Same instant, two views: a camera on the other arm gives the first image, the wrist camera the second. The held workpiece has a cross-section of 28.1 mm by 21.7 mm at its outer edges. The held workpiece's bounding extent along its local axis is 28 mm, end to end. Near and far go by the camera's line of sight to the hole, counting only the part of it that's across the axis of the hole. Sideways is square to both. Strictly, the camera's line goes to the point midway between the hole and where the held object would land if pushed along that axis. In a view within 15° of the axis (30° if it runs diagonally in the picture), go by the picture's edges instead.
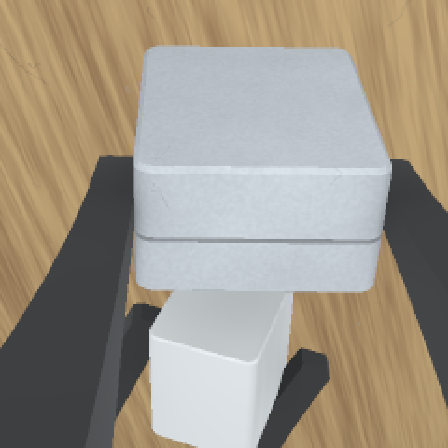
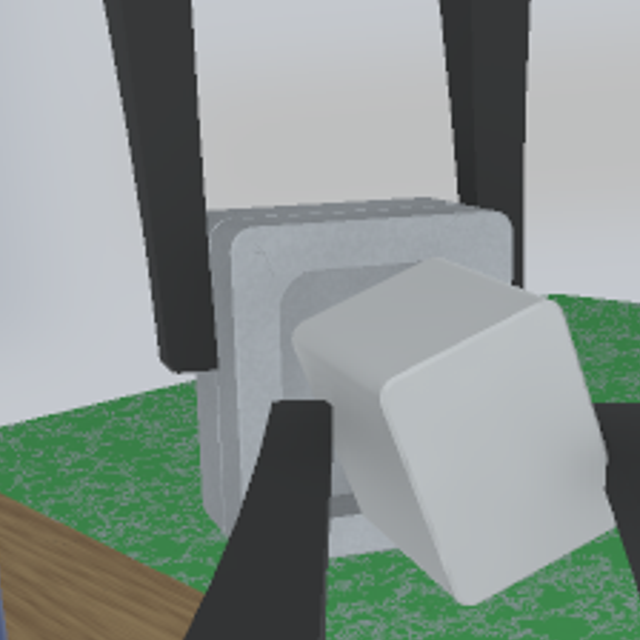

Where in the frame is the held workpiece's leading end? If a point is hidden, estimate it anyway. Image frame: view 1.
(224, 301)
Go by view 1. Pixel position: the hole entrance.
(248, 213)
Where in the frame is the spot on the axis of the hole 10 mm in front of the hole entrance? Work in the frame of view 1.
(245, 255)
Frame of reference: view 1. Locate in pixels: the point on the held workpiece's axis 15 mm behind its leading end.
(222, 356)
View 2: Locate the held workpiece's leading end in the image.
(404, 391)
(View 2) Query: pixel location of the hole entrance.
(380, 391)
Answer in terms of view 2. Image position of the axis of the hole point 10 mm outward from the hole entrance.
(408, 407)
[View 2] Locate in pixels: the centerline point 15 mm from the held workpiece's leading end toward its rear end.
(457, 424)
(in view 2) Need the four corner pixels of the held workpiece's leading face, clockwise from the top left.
(289, 330), (441, 254), (508, 446), (368, 522)
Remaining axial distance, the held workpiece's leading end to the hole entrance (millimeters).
18 mm
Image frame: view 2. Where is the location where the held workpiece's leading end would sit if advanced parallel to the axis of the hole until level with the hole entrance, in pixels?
(352, 362)
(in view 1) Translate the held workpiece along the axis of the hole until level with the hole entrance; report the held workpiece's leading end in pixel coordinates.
(228, 226)
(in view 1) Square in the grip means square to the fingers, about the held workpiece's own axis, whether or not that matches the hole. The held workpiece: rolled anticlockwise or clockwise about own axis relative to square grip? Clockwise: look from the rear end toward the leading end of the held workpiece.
Anticlockwise
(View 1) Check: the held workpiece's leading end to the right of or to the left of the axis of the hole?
Left
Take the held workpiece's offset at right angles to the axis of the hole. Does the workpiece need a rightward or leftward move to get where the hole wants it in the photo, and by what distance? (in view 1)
Rightward, 4 mm
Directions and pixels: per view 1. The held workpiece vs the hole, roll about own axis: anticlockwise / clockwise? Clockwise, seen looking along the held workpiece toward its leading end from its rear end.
Anticlockwise
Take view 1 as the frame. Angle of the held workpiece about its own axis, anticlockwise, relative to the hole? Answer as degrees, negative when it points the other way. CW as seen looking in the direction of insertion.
21.0
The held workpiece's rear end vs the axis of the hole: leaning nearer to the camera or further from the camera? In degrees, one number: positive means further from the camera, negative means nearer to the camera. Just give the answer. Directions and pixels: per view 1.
2.4
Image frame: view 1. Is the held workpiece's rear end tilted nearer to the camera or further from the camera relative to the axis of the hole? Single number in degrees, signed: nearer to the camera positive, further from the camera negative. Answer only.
-2.4
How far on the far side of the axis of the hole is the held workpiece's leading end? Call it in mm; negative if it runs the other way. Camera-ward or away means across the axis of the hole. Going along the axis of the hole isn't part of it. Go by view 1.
-5
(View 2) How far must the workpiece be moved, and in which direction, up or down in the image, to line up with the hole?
2 mm down
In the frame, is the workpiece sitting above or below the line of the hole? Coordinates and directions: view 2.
Above
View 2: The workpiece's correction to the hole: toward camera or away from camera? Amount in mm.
Away from camera, 6 mm.
